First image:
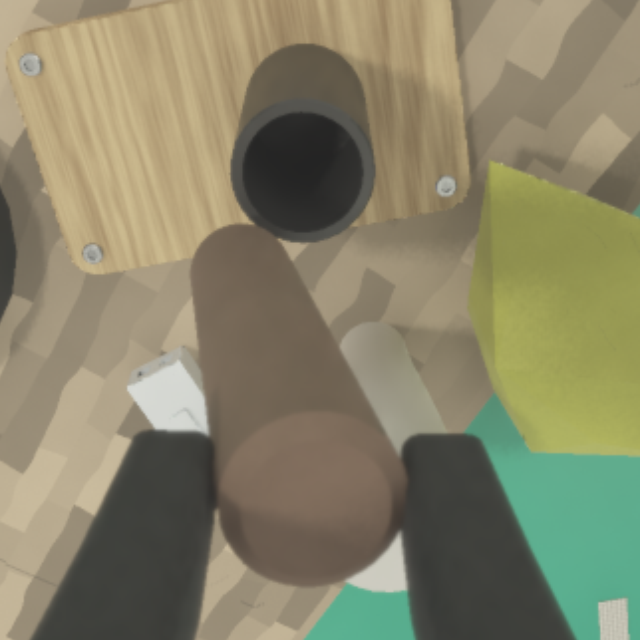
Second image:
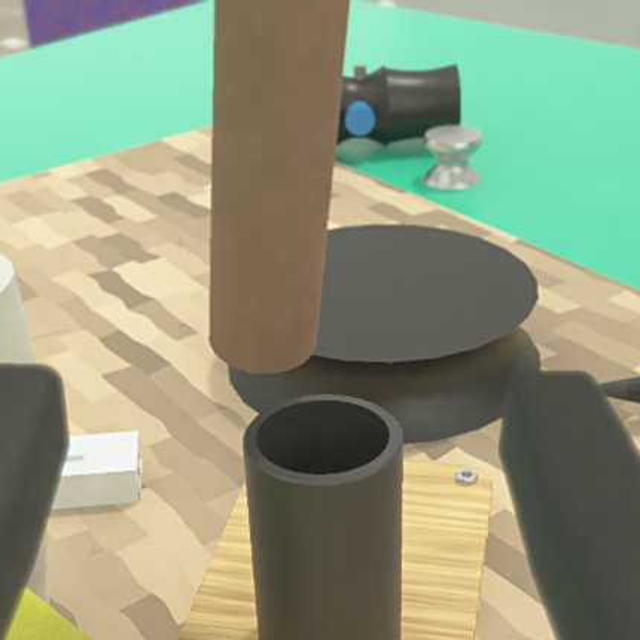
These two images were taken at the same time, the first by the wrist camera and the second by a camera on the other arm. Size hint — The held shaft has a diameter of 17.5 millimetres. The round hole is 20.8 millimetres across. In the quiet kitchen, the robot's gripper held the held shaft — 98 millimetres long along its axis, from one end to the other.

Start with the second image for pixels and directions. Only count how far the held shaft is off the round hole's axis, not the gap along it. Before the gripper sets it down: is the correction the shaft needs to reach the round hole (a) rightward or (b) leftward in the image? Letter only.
a
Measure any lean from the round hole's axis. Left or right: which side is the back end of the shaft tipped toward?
Right
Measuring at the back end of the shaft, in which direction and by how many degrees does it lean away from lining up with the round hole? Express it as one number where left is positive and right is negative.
-6°
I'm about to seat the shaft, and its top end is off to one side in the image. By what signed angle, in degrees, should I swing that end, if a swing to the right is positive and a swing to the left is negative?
-6°
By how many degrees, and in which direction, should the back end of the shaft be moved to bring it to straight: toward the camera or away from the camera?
11°, away from the camera
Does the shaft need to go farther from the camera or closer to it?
Closer to the camera, by 16 mm.
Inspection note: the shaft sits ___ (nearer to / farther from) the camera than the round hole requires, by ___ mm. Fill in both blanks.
Farther from, 16 mm
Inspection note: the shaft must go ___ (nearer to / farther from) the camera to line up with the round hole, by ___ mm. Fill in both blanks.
Nearer to, 16 mm
